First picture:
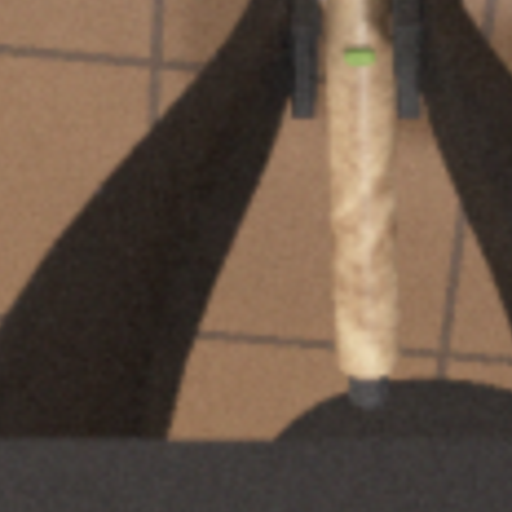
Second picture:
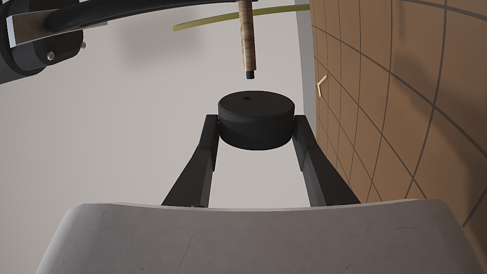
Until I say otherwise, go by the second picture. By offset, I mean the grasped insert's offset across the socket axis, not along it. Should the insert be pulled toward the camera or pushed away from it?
pulled

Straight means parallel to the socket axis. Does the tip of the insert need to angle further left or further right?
Further left

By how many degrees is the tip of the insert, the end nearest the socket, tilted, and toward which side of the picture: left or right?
4° to the right

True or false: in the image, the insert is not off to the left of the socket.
True

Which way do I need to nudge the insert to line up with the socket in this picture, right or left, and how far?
Left, 1.4 mm

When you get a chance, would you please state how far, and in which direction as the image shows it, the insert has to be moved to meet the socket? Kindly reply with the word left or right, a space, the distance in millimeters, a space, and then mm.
left 1.4 mm

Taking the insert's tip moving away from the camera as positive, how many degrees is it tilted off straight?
-2°
